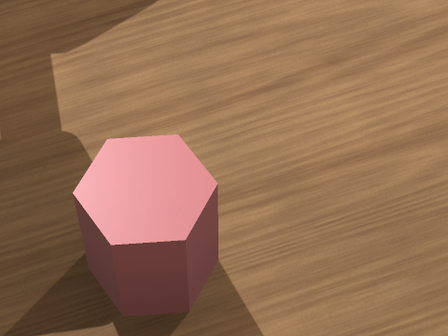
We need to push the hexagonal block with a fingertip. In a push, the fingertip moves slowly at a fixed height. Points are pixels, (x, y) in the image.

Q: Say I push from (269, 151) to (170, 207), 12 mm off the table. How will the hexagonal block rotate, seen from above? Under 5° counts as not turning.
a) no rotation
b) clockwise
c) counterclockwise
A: c
